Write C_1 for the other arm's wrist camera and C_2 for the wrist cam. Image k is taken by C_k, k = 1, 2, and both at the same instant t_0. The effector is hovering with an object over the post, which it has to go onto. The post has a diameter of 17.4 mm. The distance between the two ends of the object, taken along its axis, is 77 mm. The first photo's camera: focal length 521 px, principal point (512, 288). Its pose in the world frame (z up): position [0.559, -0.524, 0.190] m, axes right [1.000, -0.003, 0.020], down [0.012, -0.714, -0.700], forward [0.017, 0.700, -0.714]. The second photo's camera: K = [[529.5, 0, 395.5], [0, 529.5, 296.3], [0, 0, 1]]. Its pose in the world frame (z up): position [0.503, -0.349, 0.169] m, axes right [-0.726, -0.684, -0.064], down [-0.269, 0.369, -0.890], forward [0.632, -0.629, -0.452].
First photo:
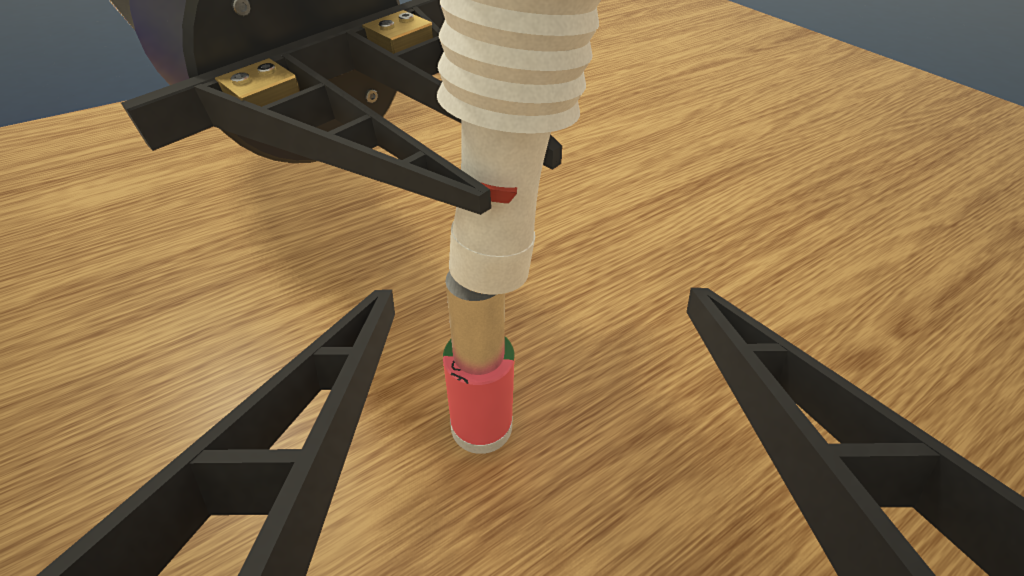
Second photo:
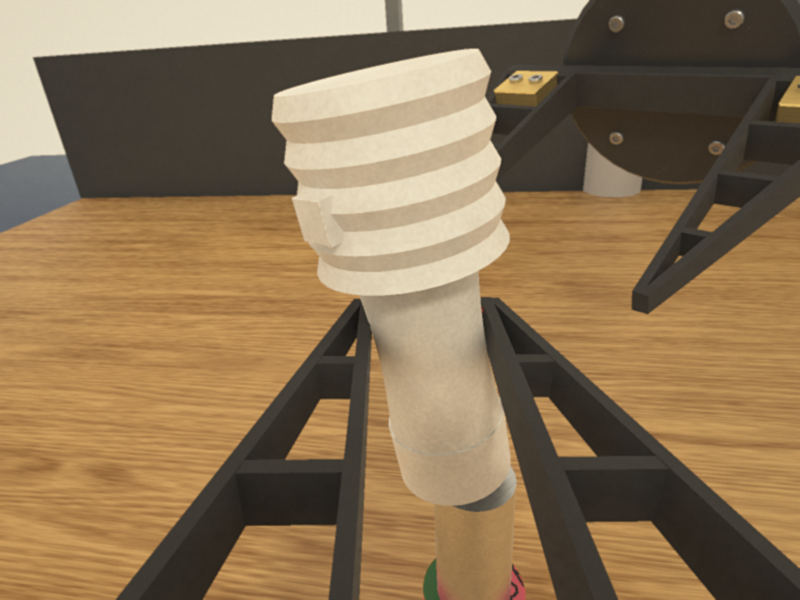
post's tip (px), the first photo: (475, 279)
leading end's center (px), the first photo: (488, 268)
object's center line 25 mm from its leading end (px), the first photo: (498, 193)
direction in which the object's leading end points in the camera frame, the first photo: [-0.12, 0.76, 0.64]
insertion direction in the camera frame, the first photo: [-0.02, 0.70, 0.71]
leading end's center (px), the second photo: (455, 462)
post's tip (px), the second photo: (474, 478)
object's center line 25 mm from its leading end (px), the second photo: (435, 364)
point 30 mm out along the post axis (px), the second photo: (474, 358)
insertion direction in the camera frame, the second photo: [0.06, 0.89, 0.45]
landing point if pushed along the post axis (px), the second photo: (455, 472)
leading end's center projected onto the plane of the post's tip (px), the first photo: (489, 276)
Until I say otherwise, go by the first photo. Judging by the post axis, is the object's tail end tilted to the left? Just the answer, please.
no
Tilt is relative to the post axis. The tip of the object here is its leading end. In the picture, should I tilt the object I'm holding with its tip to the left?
No
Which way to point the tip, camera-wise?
Away from the camera.
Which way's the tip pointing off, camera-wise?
Toward the camera.
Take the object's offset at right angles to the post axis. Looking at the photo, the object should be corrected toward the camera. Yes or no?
Yes
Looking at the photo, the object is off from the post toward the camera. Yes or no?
No
